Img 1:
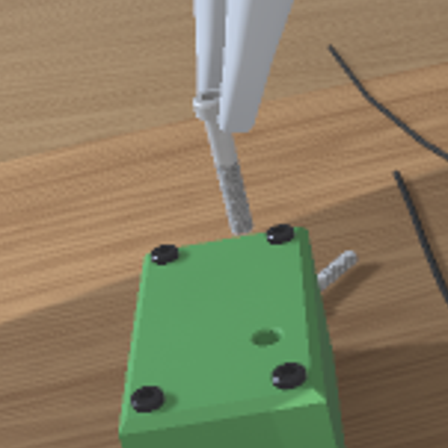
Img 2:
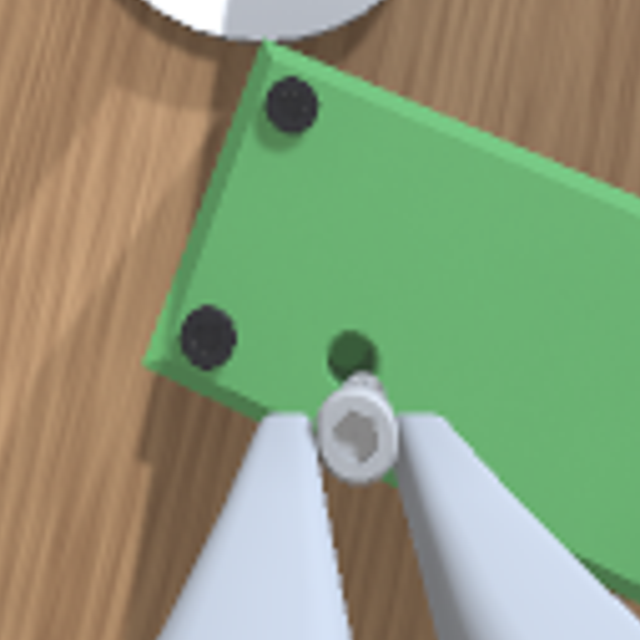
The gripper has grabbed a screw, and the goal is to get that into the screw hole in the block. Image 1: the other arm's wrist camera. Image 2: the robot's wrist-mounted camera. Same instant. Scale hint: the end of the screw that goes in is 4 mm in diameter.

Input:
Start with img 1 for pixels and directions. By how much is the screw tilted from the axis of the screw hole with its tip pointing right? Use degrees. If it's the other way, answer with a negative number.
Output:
1
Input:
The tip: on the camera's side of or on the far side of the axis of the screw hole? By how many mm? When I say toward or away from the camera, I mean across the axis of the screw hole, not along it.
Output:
0 mm
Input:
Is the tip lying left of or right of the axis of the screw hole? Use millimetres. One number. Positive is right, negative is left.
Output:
0
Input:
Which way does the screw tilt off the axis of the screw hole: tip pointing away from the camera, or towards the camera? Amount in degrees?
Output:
5 deg away
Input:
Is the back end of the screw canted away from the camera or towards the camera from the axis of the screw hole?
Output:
Towards
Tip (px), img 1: (242, 229)
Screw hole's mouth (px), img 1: (267, 336)
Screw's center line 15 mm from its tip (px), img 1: (224, 153)
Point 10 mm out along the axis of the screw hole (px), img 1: (256, 289)
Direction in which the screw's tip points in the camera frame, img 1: [0.11, 0.85, 0.51]
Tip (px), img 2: (364, 397)
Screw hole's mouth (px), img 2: (352, 362)
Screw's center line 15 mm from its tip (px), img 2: (359, 418)
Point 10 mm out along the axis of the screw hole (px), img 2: (357, 376)
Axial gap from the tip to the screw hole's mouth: 22 mm
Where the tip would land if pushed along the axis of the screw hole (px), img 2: (352, 363)
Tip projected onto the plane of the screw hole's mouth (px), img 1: (267, 336)
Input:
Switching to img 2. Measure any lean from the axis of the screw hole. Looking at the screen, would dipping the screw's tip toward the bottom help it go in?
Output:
No
